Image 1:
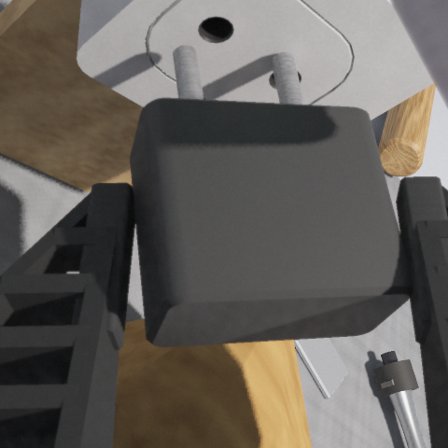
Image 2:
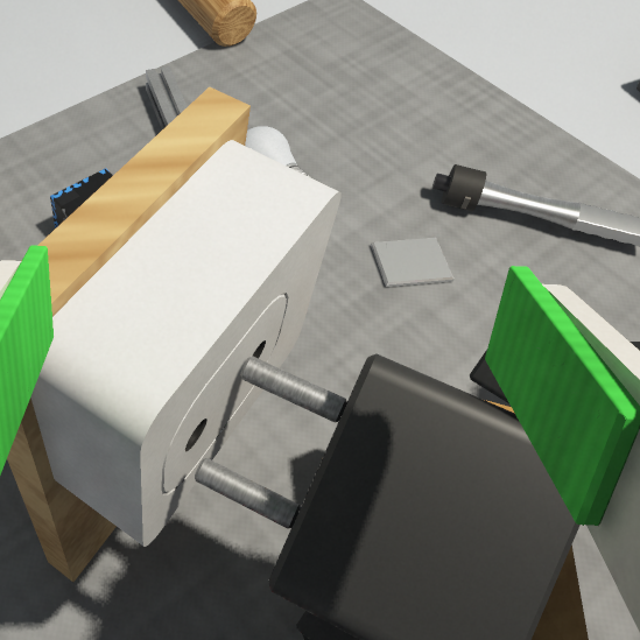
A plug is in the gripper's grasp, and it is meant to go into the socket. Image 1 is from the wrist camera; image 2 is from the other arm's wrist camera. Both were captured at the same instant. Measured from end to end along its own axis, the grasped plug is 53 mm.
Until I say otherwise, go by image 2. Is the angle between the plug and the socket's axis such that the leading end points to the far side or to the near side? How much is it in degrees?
3° to the near side
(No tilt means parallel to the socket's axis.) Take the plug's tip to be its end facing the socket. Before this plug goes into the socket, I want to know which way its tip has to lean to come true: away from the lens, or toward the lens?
Away from the lens
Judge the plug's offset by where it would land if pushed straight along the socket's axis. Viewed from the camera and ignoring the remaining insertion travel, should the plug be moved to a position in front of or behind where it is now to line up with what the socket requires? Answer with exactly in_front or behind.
behind
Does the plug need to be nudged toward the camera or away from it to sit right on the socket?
Away from it
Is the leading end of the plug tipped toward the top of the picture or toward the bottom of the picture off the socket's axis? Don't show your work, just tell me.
Down
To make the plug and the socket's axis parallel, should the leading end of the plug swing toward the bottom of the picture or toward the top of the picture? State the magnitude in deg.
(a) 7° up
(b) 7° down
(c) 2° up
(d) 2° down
a
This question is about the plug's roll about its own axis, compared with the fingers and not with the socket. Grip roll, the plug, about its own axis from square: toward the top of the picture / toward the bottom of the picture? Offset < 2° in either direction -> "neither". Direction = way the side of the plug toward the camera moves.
Up
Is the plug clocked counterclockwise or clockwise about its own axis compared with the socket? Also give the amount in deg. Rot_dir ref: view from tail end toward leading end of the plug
31° counterclockwise
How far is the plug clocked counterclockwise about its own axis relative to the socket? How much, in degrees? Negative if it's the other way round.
31
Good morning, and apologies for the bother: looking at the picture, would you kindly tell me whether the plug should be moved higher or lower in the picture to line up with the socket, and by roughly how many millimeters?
Higher, by 3.9 mm
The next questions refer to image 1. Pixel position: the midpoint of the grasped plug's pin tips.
(234, 54)
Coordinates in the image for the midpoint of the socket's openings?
(252, 55)
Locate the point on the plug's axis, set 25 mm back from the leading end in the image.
(254, 169)
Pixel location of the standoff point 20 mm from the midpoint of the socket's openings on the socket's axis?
(258, 139)
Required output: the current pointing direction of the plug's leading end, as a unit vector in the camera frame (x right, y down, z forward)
[-0.15, -0.89, 0.43]
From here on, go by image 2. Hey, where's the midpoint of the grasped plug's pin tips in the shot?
(221, 417)
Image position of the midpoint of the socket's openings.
(227, 394)
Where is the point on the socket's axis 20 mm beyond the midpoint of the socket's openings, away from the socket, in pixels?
(329, 458)
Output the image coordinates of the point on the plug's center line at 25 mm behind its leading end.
(361, 485)
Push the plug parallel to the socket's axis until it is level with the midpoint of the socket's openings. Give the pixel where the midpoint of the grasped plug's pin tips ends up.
(214, 412)
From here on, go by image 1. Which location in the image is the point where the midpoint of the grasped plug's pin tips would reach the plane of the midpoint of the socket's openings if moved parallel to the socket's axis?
(234, 49)
